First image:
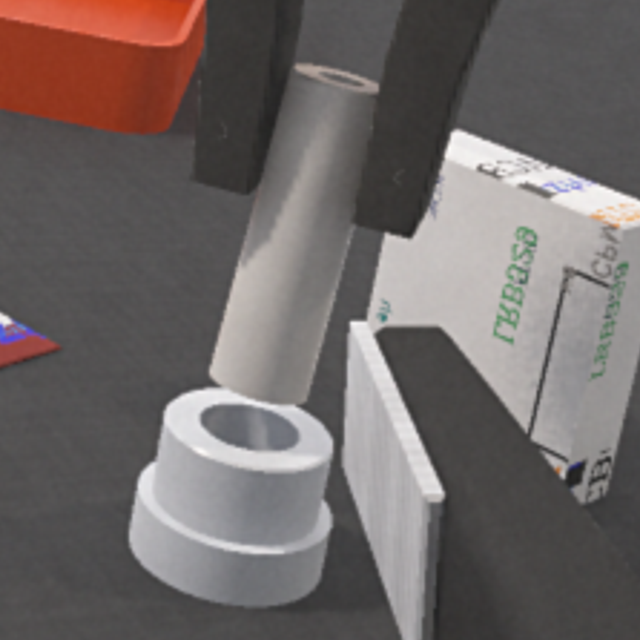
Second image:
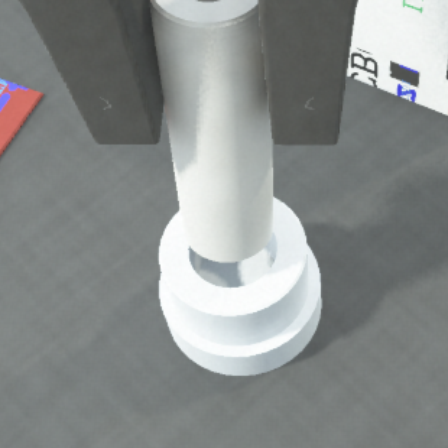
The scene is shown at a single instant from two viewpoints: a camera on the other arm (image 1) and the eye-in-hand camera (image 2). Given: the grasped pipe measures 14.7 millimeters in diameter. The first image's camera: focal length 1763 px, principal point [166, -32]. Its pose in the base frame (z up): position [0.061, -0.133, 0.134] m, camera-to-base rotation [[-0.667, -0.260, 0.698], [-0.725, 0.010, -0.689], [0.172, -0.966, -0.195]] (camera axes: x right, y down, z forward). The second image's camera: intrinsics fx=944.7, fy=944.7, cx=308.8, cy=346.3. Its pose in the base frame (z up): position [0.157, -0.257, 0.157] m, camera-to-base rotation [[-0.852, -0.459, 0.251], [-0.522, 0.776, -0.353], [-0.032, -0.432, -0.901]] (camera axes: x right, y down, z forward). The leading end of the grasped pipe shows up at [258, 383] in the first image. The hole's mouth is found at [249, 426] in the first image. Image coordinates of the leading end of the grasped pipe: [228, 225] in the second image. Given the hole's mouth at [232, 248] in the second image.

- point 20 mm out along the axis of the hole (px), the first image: [274, 300]
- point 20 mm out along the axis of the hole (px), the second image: [218, 178]
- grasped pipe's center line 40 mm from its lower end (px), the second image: [212, 28]
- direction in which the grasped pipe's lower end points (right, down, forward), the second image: [-0.02, 0.51, 0.86]
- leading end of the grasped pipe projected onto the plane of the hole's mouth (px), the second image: [232, 247]
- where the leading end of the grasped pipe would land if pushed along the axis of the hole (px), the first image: [250, 426]
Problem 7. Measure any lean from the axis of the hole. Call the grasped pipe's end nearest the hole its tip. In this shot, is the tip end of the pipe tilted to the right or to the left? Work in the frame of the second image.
It's tilted to the left.
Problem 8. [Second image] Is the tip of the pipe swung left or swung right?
It's swung left.
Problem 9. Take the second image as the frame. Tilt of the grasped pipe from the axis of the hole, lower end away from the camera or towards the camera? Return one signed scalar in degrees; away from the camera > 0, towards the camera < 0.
-4
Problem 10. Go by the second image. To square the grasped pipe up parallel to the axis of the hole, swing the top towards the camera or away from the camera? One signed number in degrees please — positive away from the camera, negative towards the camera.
-4
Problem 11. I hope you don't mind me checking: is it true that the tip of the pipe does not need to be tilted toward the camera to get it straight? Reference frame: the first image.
Yes
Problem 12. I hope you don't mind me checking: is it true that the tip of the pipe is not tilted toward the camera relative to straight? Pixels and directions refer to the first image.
No
